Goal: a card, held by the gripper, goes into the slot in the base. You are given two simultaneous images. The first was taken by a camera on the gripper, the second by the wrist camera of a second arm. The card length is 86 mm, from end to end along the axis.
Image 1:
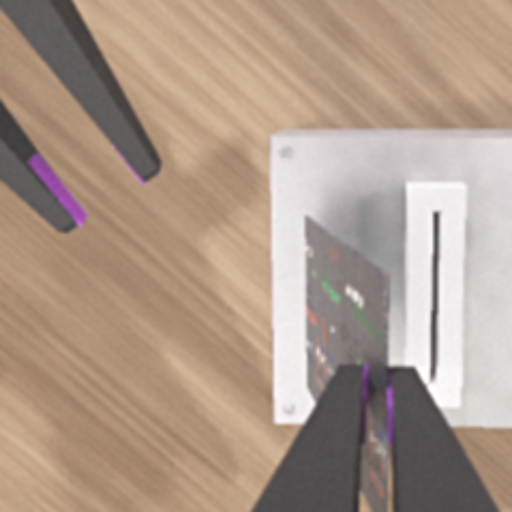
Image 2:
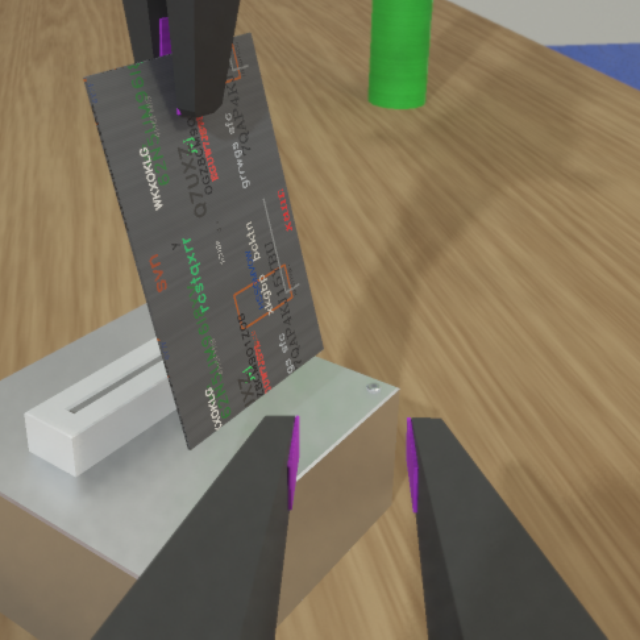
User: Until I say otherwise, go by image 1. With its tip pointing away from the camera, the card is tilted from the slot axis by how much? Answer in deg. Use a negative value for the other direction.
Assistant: 1

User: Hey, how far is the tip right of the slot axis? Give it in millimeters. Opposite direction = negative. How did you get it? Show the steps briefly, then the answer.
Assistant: Tip at (306, 302), slot at (435, 300)
Gap along the axis ≈ 5.6 mm
Pushed straight in, it lands at (308, 297)
Its miss has a component of 127.0 px left
Scale that way ≈ 3.2 px/mm
Offset = 127.0 / 3.2 = 39.7 mm
Final answer: -39.7

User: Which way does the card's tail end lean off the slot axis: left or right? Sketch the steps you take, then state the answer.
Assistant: Tip at (306, 302)
50 mm back along its center line: (344, 352)
If it were straight, that would be at (287, 356)
The difference has a component of 56.4 px right
At about 4.11 px/mm, that's 56.4 / 4.11 = 13.7 mm
Its tail end leans asin(13.7 / 50) = 16° that way, so its tip points left
Final answer: Right

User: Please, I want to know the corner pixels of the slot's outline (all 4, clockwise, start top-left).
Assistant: (433, 212), (440, 212), (437, 384), (429, 384)

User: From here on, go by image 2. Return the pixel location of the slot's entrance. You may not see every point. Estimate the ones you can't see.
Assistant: (148, 363)

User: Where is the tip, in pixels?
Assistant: (262, 395)

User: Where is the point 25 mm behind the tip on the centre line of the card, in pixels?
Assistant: (238, 303)

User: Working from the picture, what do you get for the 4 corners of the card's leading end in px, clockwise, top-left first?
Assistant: (192, 447), (318, 351), (321, 351), (195, 447)

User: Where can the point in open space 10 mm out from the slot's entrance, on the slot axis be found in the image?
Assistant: (146, 331)

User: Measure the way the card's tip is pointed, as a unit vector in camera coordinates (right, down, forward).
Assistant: [0.21, 0.94, 0.27]

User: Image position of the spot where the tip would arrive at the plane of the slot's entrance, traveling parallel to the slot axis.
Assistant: (262, 414)
